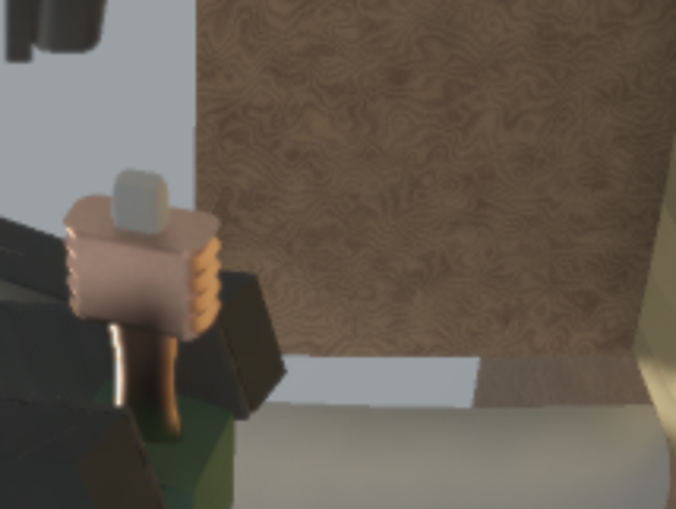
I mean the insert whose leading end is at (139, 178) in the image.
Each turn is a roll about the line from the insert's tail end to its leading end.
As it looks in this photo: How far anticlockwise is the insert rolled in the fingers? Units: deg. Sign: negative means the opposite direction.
12
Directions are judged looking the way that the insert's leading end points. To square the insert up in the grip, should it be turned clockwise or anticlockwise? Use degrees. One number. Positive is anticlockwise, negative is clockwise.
12
